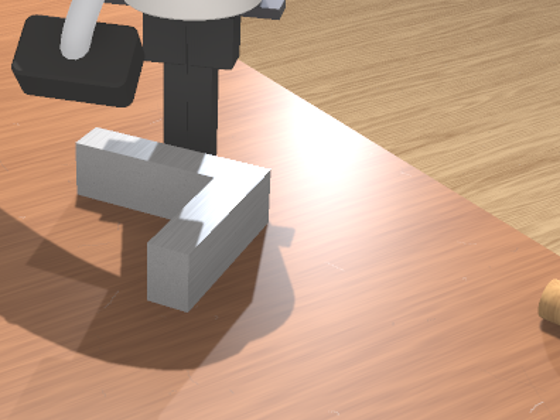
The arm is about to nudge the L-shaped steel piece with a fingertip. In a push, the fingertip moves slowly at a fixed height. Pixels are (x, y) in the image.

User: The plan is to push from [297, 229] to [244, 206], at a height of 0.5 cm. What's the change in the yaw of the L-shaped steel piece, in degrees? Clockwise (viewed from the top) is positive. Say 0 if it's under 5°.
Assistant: -20
